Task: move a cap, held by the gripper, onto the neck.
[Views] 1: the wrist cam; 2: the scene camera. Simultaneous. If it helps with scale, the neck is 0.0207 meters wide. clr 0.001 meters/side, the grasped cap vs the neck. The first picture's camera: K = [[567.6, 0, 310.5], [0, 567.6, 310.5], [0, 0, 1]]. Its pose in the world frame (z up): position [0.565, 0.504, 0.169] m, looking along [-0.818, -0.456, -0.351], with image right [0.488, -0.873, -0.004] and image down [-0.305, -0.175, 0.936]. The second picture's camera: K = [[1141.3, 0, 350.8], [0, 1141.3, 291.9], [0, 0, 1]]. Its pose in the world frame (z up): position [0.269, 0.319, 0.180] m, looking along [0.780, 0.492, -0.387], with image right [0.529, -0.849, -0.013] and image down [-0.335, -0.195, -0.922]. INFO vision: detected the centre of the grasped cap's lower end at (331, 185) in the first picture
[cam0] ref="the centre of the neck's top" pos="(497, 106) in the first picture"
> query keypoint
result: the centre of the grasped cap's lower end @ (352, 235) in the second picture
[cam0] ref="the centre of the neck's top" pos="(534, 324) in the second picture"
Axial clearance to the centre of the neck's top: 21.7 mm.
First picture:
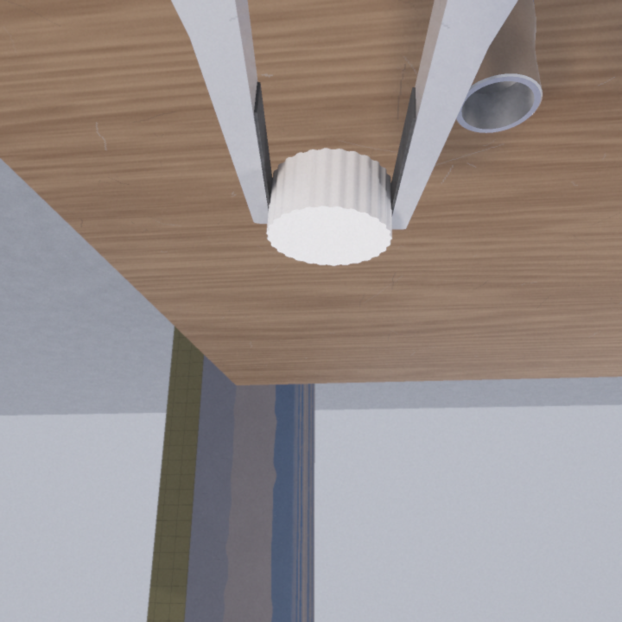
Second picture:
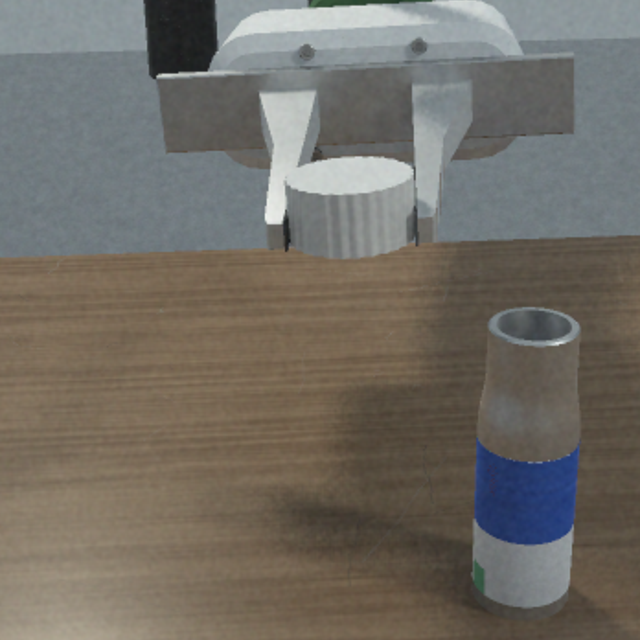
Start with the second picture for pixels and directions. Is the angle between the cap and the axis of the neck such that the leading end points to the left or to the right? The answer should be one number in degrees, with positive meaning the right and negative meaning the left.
3
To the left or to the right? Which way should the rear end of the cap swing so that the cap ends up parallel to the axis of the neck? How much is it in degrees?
3 degrees right
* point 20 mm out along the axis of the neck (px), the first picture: (506, 176)
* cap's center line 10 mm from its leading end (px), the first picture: (329, 223)
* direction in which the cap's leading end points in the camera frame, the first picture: [0.05, -0.93, 0.35]
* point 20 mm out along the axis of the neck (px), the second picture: (538, 241)
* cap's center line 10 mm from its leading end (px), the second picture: (350, 192)
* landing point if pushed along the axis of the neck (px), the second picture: (354, 326)
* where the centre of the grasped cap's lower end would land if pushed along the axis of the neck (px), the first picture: (330, 109)
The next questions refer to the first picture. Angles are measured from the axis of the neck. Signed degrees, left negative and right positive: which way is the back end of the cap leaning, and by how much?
-3°
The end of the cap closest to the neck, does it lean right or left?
It leans right.
